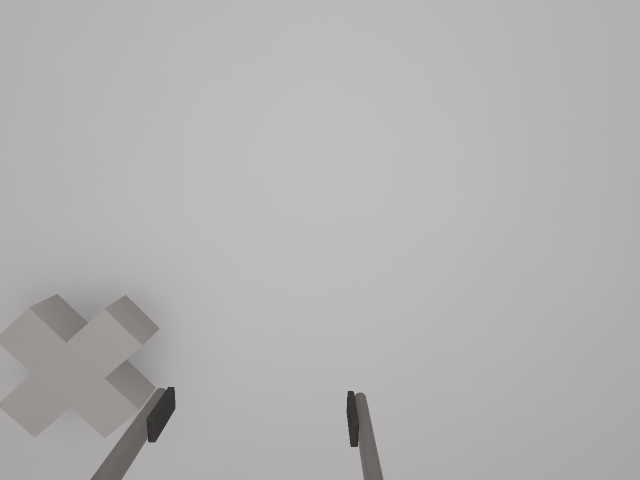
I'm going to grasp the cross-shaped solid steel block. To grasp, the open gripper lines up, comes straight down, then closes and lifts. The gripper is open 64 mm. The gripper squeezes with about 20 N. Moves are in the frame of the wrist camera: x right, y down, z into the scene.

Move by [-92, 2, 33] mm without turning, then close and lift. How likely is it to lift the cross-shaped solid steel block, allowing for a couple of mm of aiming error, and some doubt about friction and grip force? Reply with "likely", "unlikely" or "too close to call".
likely

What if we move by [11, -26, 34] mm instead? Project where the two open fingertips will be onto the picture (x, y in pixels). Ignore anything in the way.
[227, 310] and [363, 313]

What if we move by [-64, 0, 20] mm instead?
[45, 376] and [195, 380]

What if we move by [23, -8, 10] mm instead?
[243, 366] and [402, 370]

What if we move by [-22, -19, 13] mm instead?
[135, 337] and [291, 341]
